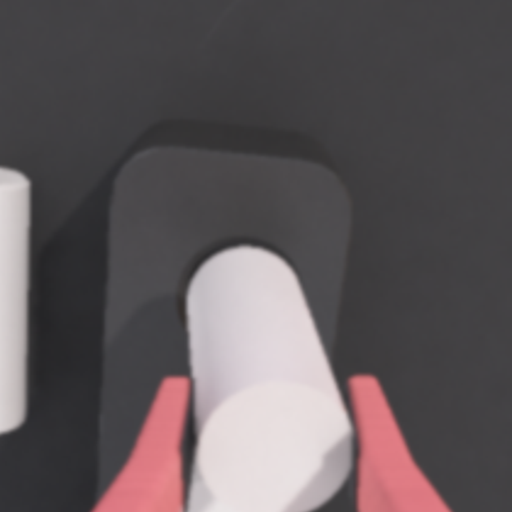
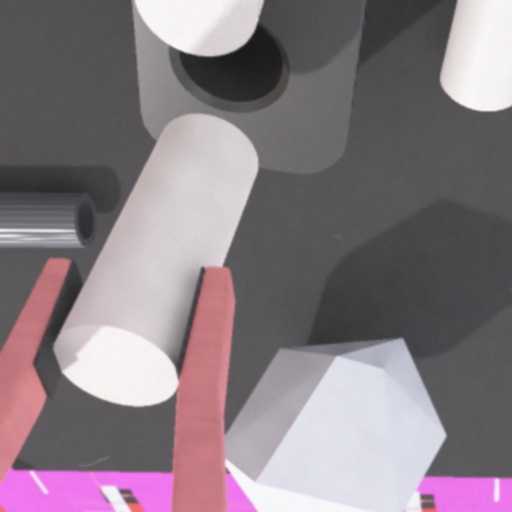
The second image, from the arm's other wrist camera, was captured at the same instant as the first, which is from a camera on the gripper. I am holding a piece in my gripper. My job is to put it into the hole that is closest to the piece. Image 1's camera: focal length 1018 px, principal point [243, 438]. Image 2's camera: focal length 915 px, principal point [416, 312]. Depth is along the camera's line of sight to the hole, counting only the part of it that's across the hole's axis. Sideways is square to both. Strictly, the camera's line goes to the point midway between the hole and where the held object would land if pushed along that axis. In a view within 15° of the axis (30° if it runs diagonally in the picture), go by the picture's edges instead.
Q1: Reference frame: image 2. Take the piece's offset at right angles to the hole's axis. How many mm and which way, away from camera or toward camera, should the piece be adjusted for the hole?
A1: 6.5 mm toward the camera.
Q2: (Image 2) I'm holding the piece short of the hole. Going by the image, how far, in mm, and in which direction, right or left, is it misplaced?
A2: 1.6 mm, right
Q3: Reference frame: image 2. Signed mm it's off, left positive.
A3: -1.6 mm
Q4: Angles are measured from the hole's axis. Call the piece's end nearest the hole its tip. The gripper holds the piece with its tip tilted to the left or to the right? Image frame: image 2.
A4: The tip is tilted to the right.
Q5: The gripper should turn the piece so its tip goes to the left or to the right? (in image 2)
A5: So the tip goes to the left.
